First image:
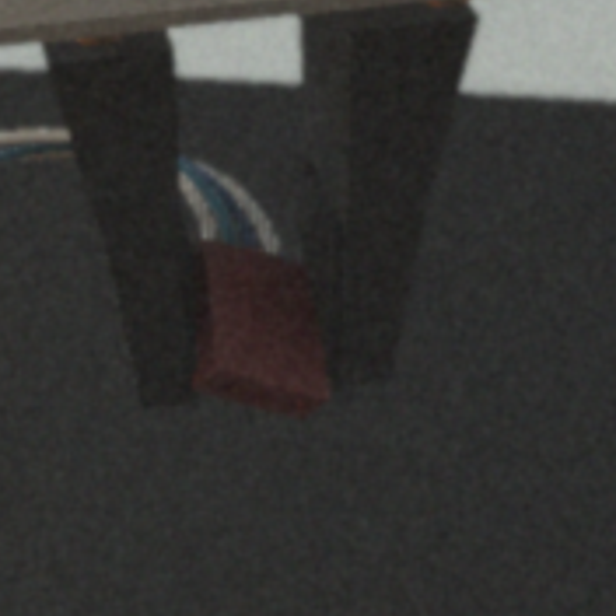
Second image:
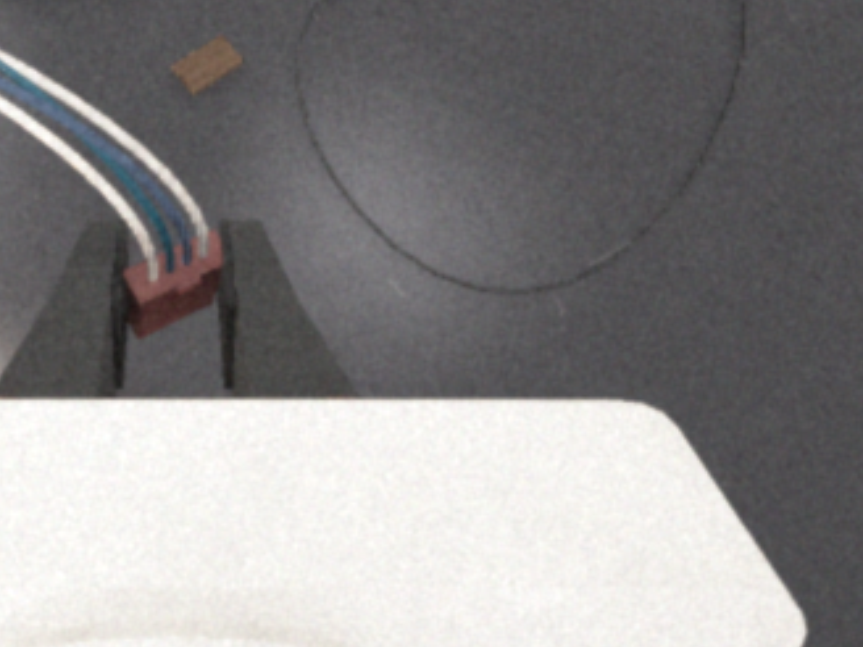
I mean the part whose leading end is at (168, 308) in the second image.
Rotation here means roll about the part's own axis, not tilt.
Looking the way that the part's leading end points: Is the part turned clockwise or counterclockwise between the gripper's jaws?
Counterclockwise
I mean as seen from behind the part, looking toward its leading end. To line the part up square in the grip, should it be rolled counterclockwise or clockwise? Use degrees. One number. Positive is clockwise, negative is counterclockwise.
29
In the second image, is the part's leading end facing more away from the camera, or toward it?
Away
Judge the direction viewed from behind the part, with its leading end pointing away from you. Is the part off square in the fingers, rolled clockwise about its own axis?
No
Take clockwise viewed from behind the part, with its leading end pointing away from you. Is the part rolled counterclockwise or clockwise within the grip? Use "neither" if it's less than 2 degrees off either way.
Counterclockwise
